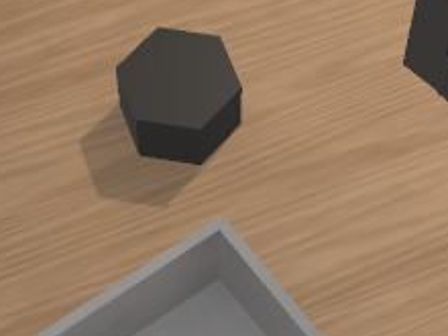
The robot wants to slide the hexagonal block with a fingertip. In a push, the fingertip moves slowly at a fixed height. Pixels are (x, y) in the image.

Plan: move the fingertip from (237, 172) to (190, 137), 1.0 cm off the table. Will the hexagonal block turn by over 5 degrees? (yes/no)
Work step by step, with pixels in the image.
In the image, it goes mostly left.
The center of mass is at (179, 96). Projected to the push's height, it's at (179, 103).
The push's line passes below the center of mass.
Pushing left, below the center of mass, turns it clockwise.
Answer: yes
